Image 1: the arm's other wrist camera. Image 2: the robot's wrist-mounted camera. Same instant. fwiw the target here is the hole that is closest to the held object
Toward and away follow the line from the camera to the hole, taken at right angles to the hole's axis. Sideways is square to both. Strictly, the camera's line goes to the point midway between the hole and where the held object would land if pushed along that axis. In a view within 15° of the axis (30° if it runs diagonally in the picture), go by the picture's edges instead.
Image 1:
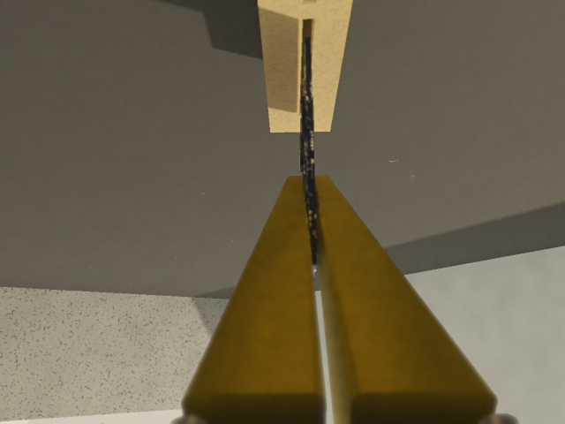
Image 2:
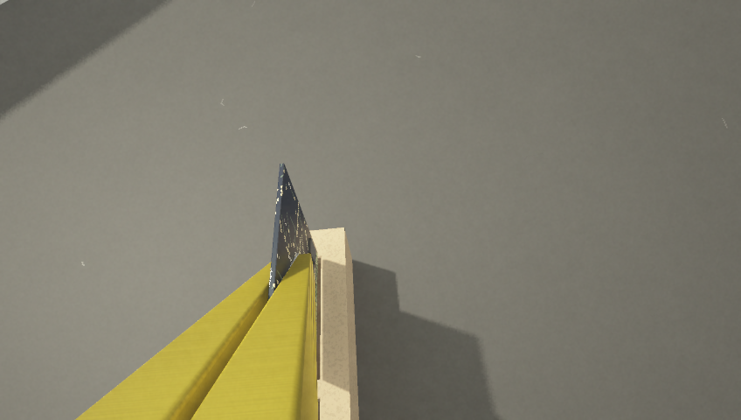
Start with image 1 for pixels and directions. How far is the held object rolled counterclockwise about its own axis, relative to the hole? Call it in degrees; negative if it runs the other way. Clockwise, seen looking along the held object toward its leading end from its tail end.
0
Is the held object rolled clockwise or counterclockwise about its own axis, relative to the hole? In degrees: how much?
0°
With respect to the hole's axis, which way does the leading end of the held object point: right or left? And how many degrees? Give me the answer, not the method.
0°
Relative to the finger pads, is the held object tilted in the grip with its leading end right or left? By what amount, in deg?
0°
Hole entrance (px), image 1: [305, 75]
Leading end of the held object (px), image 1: [305, 87]
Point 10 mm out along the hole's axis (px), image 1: [305, 102]
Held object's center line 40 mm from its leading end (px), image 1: [308, 206]
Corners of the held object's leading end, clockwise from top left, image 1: [304, 38], [310, 38], [305, 123], [301, 123]
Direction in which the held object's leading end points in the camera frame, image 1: [-0.01, -0.96, 0.27]
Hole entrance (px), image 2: [317, 313]
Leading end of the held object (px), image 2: [315, 308]
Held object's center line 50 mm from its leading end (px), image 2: [286, 249]
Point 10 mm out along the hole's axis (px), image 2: [312, 304]
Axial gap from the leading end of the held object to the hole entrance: 4 mm
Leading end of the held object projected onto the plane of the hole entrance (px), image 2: [317, 311]
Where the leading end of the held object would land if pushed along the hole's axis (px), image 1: [305, 75]
